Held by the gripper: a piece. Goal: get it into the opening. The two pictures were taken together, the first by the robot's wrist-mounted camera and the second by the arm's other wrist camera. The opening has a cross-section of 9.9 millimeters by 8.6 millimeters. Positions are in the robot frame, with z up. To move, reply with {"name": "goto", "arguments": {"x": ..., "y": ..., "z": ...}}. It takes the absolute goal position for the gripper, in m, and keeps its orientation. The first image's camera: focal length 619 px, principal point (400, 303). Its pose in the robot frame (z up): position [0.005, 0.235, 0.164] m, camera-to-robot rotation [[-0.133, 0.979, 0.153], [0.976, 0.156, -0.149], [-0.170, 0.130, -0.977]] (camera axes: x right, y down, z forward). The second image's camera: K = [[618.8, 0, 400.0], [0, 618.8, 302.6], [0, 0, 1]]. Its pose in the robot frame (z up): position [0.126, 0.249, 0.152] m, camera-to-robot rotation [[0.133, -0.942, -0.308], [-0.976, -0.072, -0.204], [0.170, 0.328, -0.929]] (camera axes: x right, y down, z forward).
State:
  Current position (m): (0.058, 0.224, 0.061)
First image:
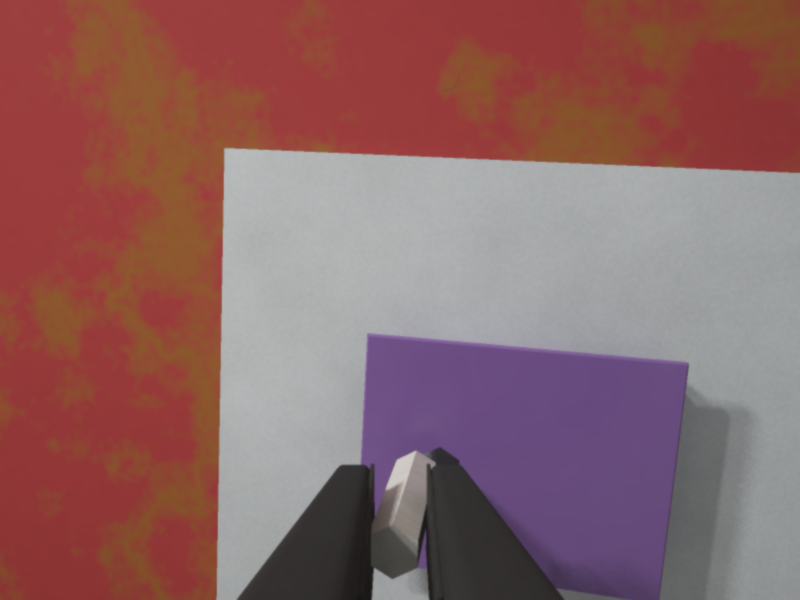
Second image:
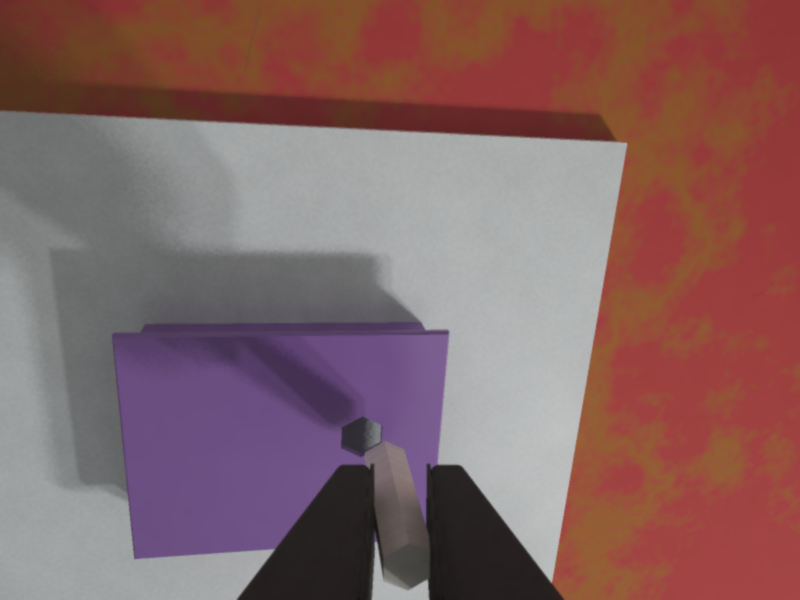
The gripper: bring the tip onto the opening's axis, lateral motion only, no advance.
{"name": "goto", "arguments": {"x": 0.059, "y": 0.228, "z": 0.061}}
